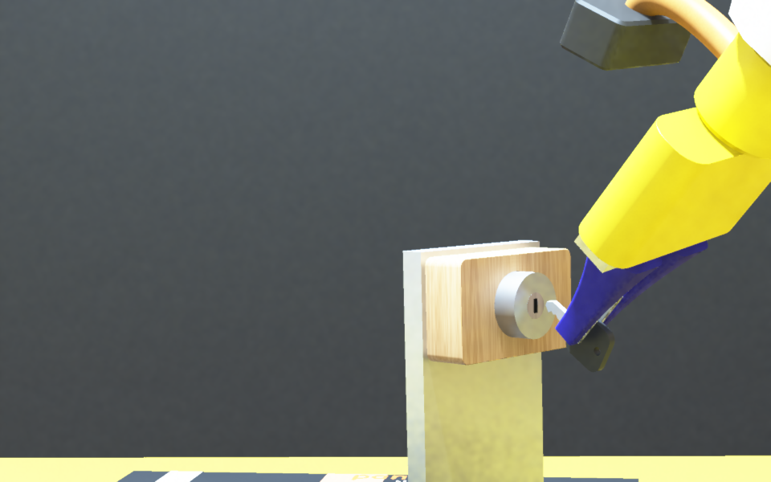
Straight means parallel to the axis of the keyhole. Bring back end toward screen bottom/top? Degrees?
Toward screen top, 33°
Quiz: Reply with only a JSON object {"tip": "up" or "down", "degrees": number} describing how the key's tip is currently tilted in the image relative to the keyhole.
{"tip": "up", "degrees": 33}
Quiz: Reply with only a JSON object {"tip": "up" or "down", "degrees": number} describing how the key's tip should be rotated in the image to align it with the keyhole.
{"tip": "down", "degrees": 33}
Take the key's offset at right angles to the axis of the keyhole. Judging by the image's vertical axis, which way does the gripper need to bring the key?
Down
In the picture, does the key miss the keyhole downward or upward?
It misses upward in the picture.
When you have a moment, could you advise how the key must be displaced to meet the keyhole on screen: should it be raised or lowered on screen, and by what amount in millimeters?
Lowered, 1.9 mm
